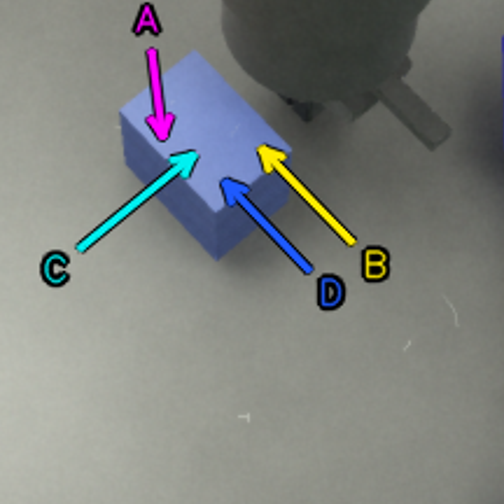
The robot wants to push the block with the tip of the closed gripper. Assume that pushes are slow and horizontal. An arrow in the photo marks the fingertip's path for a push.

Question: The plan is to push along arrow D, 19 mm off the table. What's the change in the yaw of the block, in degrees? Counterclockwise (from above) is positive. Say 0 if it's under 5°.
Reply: 0
